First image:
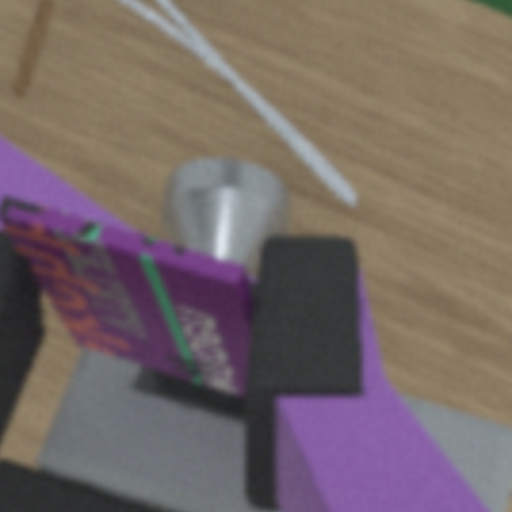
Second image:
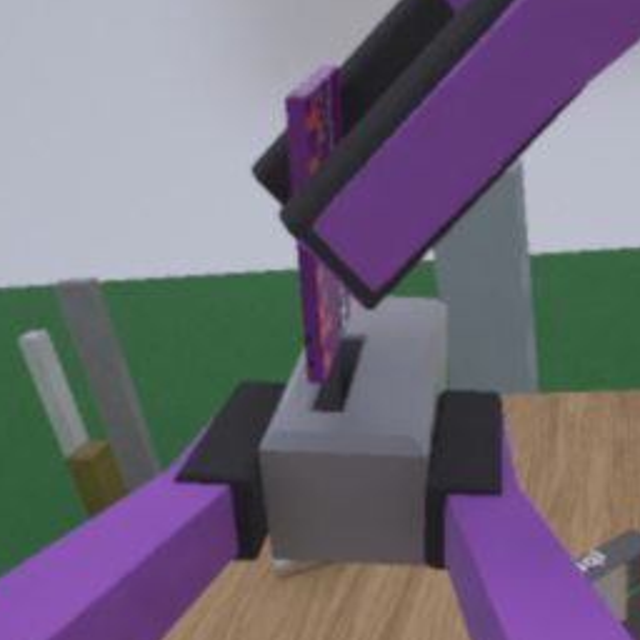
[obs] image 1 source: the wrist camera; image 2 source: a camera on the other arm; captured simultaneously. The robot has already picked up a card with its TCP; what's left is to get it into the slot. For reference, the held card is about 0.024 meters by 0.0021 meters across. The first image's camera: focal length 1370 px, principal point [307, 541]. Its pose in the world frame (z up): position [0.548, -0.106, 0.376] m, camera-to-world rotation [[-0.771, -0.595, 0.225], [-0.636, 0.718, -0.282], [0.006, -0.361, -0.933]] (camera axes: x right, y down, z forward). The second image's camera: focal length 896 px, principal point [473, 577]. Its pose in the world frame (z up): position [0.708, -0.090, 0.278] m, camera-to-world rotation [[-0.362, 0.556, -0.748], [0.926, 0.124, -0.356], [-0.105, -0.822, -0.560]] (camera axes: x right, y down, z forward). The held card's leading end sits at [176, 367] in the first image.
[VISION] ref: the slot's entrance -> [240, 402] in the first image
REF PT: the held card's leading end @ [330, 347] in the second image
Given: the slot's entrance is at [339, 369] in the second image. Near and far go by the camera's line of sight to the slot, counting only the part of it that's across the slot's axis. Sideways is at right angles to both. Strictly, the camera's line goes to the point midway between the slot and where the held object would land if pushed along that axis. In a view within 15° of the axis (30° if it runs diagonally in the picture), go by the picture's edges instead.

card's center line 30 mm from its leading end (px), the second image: [315, 98]
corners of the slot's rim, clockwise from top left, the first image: [144, 354], [352, 417], [340, 451], [131, 386]

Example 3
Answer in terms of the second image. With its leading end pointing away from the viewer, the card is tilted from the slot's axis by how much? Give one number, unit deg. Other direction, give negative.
-0.2

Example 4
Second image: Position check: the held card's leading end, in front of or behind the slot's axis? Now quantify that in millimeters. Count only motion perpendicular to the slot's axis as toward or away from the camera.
in front, 6.8 mm

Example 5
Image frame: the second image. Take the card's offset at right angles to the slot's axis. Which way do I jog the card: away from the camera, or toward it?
away
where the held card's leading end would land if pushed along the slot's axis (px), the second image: [333, 389]
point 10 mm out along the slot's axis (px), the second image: [335, 302]

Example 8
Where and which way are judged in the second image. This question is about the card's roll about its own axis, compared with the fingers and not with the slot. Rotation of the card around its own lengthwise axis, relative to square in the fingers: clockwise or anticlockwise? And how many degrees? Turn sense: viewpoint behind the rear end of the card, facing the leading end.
clockwise, 18.2°
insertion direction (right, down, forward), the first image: [0.08, 0.25, 0.97]
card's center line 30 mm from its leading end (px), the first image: [122, 247]
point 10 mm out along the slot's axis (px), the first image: [229, 370]
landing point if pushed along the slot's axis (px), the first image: [185, 386]
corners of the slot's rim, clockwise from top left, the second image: [337, 334], [365, 335], [341, 410], [309, 409]

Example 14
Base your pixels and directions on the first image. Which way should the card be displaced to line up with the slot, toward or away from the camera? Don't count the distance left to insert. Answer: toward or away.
toward
